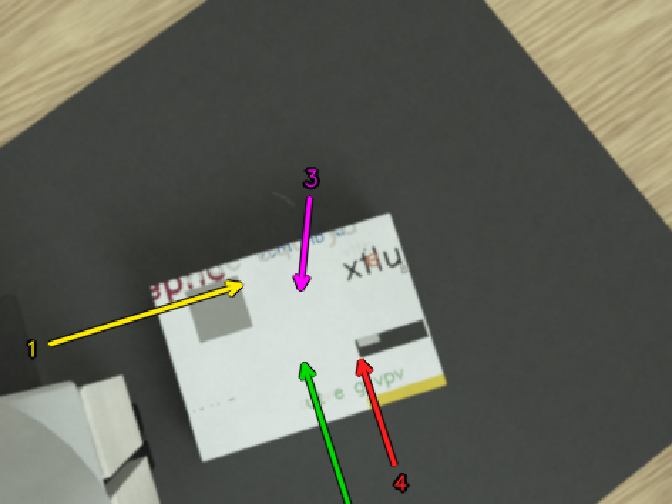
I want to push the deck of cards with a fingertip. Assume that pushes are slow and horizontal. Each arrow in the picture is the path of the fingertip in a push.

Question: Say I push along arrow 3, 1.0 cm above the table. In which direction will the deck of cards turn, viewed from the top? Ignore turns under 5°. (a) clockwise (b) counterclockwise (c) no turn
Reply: c
